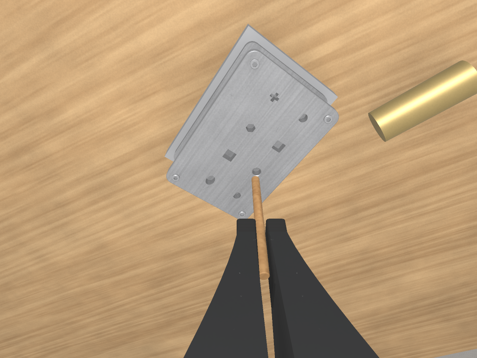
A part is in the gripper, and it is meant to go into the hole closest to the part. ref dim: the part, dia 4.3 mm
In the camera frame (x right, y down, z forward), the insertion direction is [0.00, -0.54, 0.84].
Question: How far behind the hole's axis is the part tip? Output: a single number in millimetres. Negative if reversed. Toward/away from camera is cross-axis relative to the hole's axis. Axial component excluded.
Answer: -1

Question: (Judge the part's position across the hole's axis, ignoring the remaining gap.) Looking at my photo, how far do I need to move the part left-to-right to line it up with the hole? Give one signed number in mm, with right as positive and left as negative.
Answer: +1 mm
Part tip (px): [255, 178]
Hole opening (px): [256, 172]
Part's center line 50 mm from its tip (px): [261, 244]
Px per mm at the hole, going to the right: 1.7
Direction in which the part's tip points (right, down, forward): [0.00, -0.54, 0.84]
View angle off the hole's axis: 31 degrees
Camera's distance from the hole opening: 17.3 cm
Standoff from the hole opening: 9 mm
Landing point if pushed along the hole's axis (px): [254, 170]
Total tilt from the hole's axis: 0 degrees
